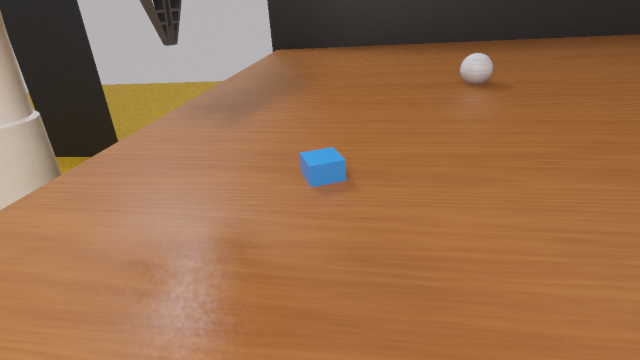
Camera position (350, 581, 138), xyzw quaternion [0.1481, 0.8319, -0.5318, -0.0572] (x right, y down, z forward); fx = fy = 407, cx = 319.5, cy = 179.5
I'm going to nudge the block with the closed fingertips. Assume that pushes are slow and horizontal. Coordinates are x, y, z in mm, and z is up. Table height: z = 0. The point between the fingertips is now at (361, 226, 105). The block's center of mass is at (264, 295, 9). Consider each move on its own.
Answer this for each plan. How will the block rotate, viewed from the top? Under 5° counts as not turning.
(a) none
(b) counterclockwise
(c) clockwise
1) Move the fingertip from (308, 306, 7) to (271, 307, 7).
b
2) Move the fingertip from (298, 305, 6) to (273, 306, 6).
b
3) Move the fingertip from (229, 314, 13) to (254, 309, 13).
c
